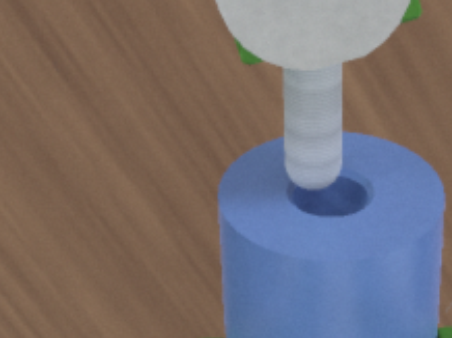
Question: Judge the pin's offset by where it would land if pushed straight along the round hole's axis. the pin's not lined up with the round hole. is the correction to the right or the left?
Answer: to the right
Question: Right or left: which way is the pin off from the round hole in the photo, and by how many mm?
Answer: Left, 1 mm
